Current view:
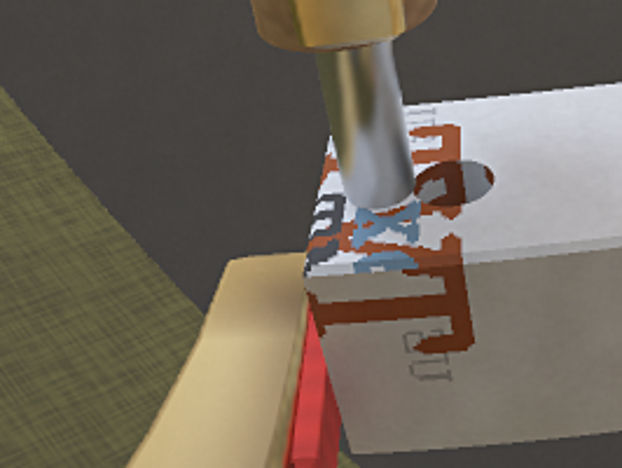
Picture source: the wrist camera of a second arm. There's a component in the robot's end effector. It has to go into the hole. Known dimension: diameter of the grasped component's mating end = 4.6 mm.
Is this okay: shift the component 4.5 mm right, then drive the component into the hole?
Yes. It's already straight, so go ahead.
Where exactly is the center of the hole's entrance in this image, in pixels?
(453, 182)
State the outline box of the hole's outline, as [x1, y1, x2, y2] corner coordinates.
[412, 159, 494, 206]
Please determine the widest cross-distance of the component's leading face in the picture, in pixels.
73
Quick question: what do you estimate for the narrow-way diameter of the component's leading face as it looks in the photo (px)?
41
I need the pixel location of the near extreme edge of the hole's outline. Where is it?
(458, 205)
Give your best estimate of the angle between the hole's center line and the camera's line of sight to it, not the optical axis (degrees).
56
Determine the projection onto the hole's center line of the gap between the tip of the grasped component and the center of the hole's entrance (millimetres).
0.2
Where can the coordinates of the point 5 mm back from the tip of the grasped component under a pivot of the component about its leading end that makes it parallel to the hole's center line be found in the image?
(367, 120)
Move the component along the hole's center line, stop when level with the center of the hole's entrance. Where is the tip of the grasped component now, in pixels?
(380, 190)
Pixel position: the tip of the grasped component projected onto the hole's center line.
(452, 180)
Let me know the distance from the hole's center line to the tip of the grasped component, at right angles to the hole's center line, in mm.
4.5
